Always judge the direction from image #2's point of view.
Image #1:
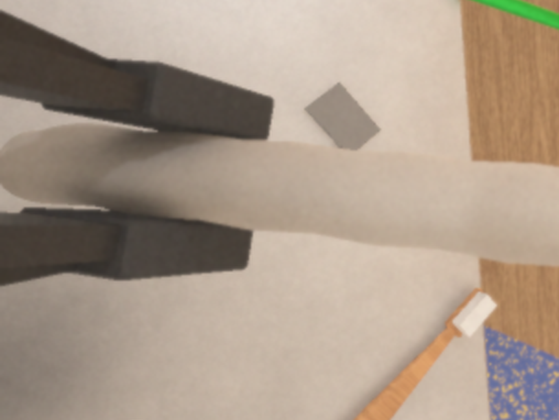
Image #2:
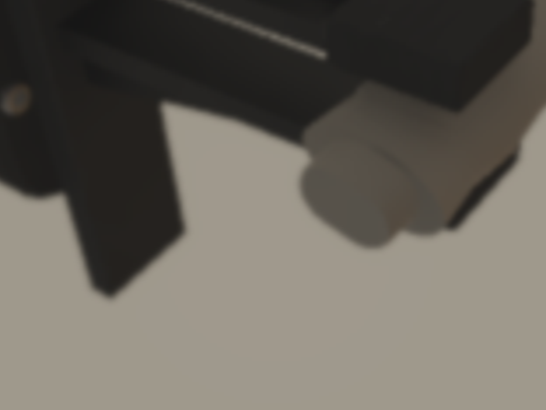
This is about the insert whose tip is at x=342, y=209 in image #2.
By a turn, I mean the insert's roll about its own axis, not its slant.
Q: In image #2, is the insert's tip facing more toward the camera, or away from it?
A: toward
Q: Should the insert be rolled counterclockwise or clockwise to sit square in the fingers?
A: counterclockwise
